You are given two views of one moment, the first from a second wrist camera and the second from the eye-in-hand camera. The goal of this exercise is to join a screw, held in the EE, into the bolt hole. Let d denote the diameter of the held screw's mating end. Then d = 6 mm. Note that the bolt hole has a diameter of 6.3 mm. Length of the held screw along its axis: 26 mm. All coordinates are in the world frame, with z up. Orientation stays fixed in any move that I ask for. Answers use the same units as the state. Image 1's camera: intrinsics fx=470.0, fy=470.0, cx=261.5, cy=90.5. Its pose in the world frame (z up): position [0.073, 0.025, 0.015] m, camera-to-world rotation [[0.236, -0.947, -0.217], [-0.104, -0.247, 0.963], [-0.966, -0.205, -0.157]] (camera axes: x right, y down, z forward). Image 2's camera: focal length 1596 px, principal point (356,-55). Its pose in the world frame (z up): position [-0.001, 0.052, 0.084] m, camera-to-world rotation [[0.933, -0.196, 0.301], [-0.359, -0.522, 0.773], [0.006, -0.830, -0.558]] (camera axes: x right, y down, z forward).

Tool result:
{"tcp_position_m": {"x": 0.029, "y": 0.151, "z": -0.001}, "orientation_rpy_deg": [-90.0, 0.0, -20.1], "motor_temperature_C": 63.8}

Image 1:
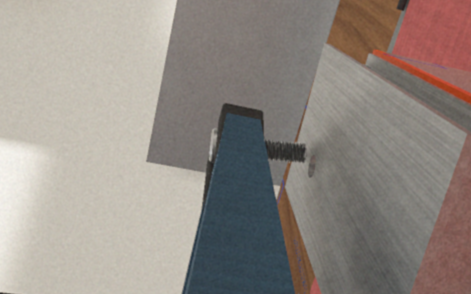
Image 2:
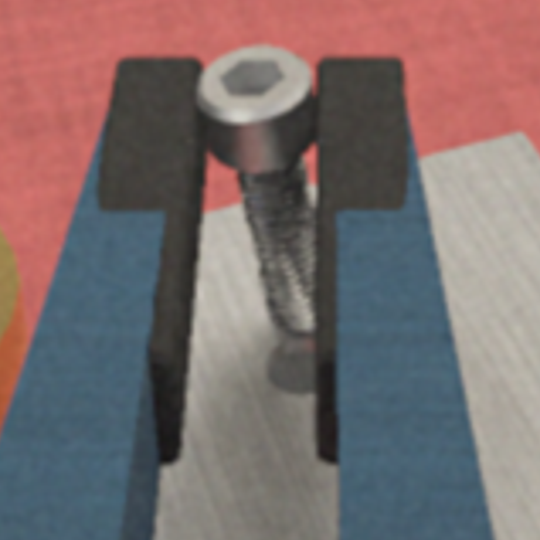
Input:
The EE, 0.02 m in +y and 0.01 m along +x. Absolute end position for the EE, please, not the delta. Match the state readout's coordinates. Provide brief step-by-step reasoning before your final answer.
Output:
Now at {"x": 0.029, "y": 0.151, "z": -0.001}
Move by {"x": 0.010, "y": 0.020, "z": 0.000}
x: 0.029 + 0.010 = 0.039
y: 0.151 + 0.020 = 0.171
z: -0.001 + 0.000 = -0.001
So: {"x": 0.039, "y": 0.171, "z": -0.001}
